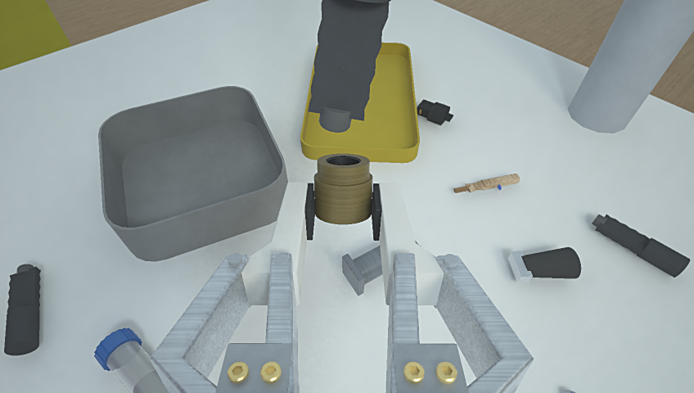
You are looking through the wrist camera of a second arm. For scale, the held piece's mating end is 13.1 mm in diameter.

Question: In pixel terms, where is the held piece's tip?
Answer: [334, 124]
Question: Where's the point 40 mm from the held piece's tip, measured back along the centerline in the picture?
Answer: [351, 24]
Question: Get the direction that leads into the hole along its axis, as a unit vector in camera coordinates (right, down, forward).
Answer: [-0.01, 0.93, 0.36]
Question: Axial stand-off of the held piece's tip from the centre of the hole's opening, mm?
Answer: 15 mm
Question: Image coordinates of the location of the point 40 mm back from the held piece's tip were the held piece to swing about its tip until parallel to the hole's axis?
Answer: [334, 18]
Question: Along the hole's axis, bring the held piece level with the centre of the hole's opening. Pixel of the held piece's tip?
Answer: [334, 158]
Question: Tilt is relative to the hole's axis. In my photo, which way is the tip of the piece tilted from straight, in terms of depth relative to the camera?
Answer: Away from the camera
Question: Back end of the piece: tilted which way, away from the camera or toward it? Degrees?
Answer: Toward the camera, 19°
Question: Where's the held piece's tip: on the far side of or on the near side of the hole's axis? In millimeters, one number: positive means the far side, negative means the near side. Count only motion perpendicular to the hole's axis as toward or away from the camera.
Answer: 2
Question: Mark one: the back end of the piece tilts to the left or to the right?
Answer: right
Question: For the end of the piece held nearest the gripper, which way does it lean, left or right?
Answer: right
